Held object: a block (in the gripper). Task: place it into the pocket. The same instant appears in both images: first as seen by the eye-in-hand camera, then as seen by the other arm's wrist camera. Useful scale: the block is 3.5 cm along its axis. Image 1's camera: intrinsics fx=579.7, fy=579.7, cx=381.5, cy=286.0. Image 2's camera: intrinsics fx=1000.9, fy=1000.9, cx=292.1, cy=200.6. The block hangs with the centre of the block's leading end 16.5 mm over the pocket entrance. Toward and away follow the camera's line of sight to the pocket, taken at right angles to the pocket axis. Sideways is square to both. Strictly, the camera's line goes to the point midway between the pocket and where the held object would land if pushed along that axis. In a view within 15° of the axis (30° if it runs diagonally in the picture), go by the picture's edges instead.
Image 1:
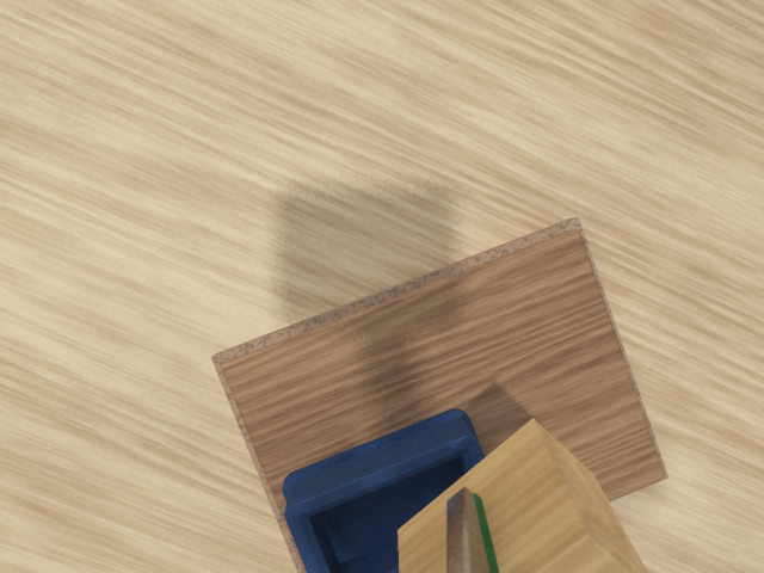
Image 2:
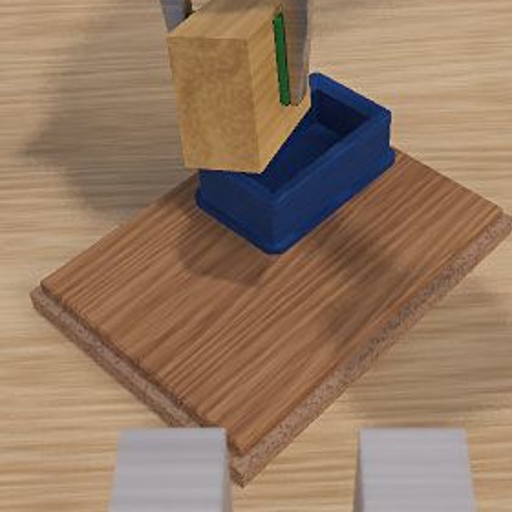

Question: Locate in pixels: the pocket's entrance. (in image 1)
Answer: [400, 527]
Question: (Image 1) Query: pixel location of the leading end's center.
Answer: [493, 501]
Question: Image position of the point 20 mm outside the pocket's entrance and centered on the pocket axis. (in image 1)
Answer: [410, 570]
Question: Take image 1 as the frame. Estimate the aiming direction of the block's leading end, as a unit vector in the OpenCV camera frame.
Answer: [0.00, -0.32, 0.95]
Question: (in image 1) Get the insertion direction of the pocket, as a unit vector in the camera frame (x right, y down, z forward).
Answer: [-0.07, -0.05, 1.00]
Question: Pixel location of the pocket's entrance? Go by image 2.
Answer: [295, 132]
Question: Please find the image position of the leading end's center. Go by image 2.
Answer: [251, 135]
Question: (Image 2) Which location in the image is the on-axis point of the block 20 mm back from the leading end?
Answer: [243, 64]
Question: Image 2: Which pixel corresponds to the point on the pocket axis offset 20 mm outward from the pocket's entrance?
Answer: [294, 76]
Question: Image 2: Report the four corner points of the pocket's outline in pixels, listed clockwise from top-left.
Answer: [218, 152], [317, 83], [370, 112], [272, 186]
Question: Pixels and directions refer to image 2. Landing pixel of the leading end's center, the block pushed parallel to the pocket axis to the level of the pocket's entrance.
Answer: [254, 181]
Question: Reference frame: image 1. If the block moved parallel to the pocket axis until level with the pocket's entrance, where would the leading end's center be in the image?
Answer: [476, 474]
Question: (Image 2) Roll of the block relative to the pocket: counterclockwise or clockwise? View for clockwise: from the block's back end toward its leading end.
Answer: Counterclockwise
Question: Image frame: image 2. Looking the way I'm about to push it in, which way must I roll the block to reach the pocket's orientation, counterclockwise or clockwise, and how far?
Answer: Clockwise, 26°.
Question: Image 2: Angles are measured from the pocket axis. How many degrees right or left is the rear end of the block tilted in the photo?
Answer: 3° left.
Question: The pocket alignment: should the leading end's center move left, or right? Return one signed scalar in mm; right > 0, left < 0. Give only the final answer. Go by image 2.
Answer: 12.2
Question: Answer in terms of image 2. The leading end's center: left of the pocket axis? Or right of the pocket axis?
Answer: Left
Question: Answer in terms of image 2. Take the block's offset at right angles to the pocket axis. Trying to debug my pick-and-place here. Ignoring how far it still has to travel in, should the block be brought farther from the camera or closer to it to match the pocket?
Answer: Farther
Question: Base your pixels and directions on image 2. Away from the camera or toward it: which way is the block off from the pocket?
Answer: toward
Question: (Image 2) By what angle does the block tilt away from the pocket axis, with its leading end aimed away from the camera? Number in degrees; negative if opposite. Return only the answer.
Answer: -16
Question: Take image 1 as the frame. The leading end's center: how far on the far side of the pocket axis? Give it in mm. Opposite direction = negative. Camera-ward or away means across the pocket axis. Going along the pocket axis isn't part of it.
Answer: -5.0
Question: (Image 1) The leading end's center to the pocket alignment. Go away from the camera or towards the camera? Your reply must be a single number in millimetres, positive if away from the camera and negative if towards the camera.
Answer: 5.0
